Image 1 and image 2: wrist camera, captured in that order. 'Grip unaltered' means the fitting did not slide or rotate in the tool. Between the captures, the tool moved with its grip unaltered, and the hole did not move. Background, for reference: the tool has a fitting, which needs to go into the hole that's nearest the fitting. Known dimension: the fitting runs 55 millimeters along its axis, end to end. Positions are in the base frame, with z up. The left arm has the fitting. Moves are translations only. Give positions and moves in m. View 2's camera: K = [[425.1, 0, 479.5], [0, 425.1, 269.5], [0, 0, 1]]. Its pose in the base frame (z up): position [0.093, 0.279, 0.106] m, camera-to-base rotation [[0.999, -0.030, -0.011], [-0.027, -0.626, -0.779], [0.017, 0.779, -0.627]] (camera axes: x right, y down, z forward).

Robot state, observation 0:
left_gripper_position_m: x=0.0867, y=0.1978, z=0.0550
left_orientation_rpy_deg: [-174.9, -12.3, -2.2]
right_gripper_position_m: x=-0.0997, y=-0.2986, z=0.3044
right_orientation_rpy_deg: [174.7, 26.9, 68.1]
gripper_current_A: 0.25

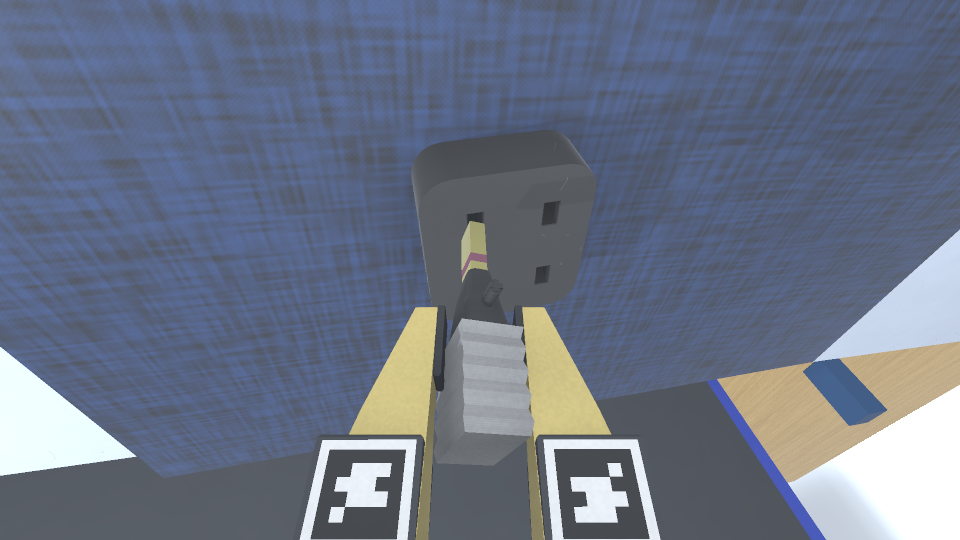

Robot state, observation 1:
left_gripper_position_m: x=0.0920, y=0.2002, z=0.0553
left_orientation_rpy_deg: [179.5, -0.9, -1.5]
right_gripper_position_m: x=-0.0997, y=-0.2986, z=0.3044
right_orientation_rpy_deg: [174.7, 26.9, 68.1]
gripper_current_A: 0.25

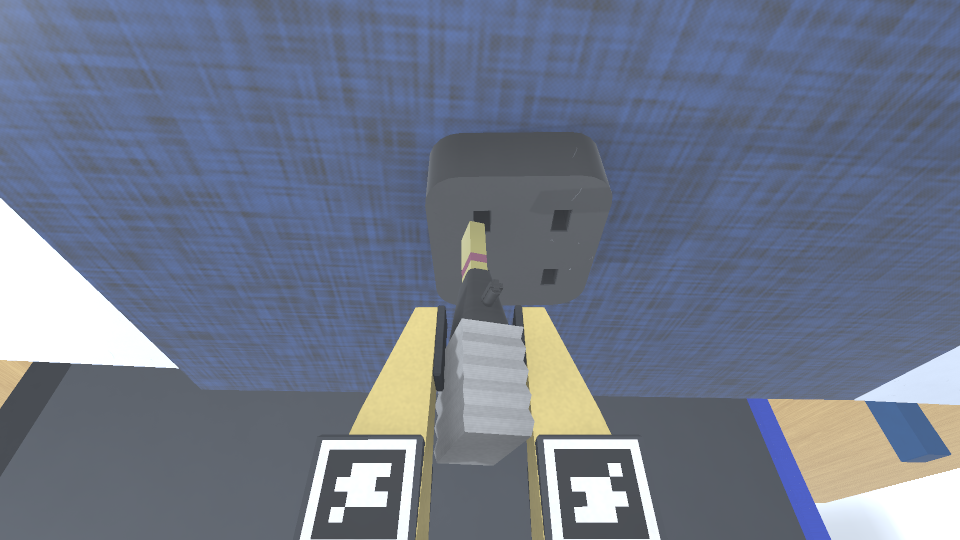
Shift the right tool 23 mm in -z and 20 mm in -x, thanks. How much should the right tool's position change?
x=-0.0200, y=0.0000, z=-0.0230

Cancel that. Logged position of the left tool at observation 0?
x=0.0867, y=0.1978, z=0.0550

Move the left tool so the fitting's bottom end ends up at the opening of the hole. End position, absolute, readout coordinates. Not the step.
x=0.0946, y=0.1943, z=0.0459

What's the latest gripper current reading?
0.25 A
